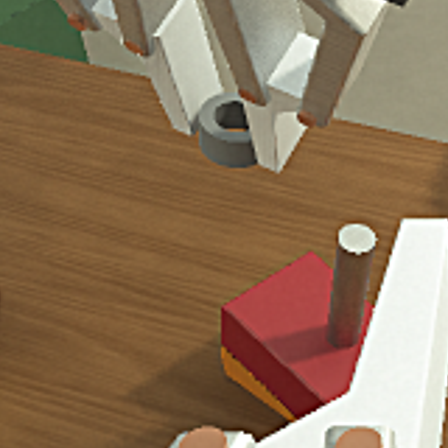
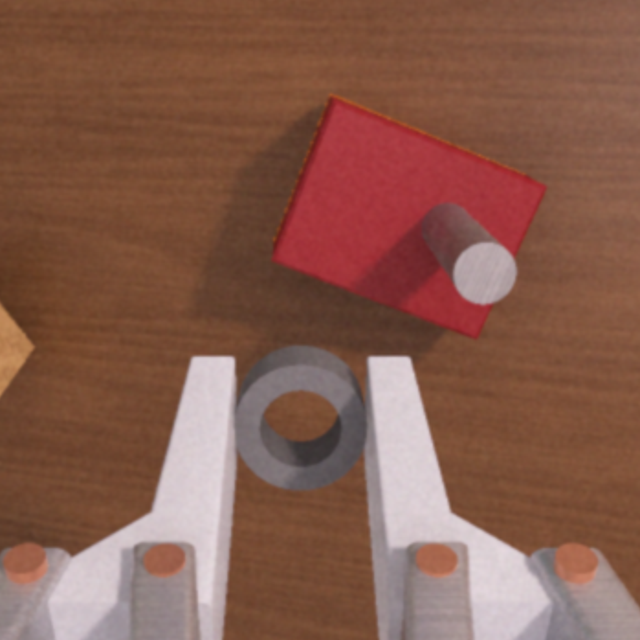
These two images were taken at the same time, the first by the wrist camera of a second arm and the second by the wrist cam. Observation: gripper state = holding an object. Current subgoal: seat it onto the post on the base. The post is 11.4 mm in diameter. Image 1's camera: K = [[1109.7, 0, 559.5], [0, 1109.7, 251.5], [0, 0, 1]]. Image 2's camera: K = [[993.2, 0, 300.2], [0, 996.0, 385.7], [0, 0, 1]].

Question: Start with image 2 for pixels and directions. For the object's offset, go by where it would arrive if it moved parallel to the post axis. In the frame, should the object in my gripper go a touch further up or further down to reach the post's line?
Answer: up

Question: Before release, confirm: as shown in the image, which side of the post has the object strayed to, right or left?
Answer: Left

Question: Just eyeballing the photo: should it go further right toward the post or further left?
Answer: It should go further right.

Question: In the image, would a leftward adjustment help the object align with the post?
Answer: No
